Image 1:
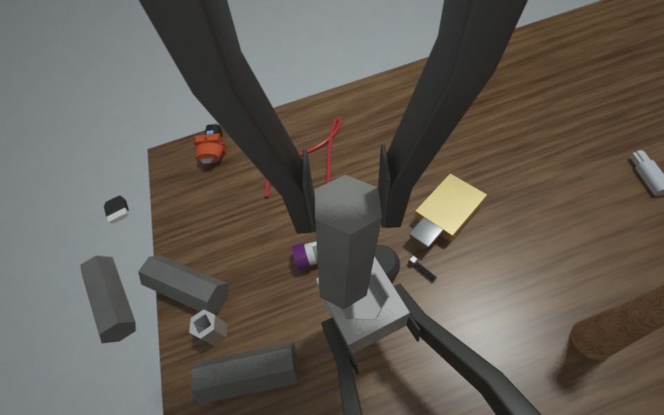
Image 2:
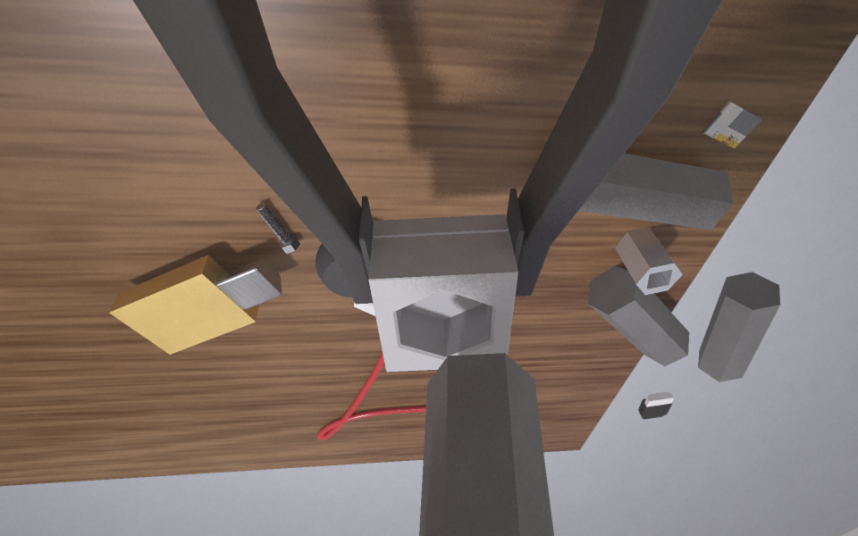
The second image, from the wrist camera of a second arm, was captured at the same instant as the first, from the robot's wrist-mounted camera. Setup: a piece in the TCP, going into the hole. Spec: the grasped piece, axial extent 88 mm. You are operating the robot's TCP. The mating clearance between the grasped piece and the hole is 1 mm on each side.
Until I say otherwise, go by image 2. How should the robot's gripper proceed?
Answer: Tilt the piece's back end 4 deg to the right, pivoting on its tip. Turn it 24 deg anticlockwise, as seen from its back end. Move the piece 10.2 mm to the left and 7.0 mm toward the viewer. Then guide it straight in.
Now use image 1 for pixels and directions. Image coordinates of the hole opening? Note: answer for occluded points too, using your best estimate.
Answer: [361, 295]
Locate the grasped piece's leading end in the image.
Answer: [342, 283]
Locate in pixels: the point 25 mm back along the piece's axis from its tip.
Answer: [343, 266]
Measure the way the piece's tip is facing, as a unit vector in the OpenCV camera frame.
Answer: [0.00, 0.60, 0.80]
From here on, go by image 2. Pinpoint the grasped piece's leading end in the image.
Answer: [480, 381]
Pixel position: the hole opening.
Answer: [444, 328]
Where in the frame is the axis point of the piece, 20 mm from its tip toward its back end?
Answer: [482, 439]
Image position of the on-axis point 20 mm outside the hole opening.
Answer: [448, 378]
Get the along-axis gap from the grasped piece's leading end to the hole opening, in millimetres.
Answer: 17.6
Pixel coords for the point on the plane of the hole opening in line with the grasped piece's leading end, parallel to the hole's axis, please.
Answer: [475, 338]
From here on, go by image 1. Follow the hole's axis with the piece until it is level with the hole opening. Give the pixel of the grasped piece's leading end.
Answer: [343, 293]
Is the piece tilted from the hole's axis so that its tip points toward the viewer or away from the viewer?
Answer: Toward
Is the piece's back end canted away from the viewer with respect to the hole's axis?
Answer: Yes
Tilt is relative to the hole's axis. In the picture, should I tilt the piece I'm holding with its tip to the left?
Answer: No
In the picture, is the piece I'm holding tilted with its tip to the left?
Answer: Yes
